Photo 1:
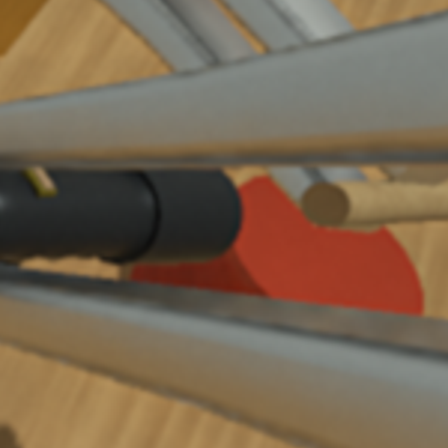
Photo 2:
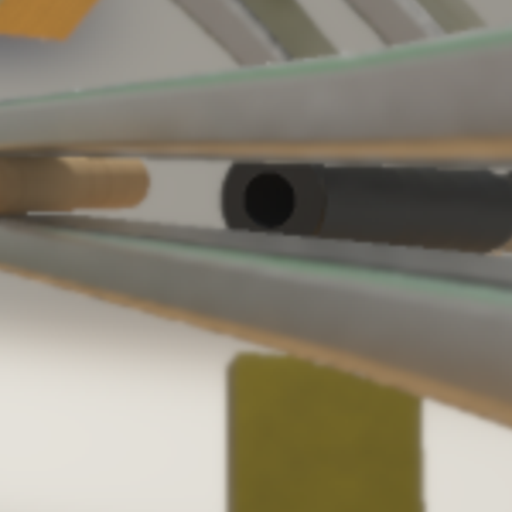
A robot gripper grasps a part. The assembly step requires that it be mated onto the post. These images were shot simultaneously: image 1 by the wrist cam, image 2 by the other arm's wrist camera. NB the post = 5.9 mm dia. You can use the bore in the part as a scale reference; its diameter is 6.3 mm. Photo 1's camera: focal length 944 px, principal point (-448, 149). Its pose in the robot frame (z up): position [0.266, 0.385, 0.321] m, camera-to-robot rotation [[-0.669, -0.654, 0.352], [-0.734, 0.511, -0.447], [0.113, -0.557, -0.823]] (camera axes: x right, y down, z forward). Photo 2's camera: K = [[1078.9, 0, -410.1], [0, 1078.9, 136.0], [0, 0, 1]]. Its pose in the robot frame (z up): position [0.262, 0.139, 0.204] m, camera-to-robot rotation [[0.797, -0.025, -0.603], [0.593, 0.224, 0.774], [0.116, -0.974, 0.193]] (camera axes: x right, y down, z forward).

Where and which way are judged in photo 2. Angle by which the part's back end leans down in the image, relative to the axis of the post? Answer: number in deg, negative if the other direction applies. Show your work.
Leading end at (268, 200)
30 mm back along its center line: (452, 209)
If it were straight, that would be at (433, 194)
The difference has a component of 15.5 px down in the image
At about 8.27 px/mm, that's 15.5 / 8.27 = 1.9 mm
Its back end leans asin(1.9 / 30) = 4° that way, so its leading end points up in the image
Final answer: 4
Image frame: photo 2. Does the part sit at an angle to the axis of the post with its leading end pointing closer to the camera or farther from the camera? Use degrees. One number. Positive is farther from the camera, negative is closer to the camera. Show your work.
Leading end at (268, 200)
30 mm back along its center line: (452, 209)
If it were straight, that would be at (433, 194)
The difference has a component of 18.6 px closer to the camera
At about 9.2 px/mm, that's 18.6 / 9.2 = 2.0 mm
Its back end leans asin(2.0 / 30) = 4° that way, so its leading end points farther from the camera
Final answer: 4
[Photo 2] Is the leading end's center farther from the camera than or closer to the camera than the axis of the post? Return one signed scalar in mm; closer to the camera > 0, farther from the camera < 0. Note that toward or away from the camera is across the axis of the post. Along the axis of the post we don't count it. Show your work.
Photo 2: leading end at (268, 200), post at (125, 181)
Photo 1: leading end at (194, 210), post at (324, 204)
Let g be the gap along the axis, d the offset away from photo 2's camera, and s the offset downward in photo 2
s ≈ 2.5 mm
In photo 2 it looks 14.2 mm out along the axis: 0.65 g - 0.76 d + 0.01 s = 14.2
In photo 1 it looks 0.0 mm across the axis (down is positive): 0.85 d + 0.53 s = 0.0
Solving: g = 20.0 mm, d = -1.6 mm
Final answer: 1.6
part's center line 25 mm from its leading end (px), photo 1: (27, 212)
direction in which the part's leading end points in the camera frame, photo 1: [0.96, 0.01, 0.27]
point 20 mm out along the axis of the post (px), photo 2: (253, 178)
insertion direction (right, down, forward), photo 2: [-0.92, 0.00, -0.39]
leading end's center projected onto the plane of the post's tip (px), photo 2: (140, 204)
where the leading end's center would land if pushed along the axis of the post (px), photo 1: (299, 205)
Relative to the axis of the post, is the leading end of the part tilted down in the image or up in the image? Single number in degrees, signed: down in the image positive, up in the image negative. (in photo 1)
1
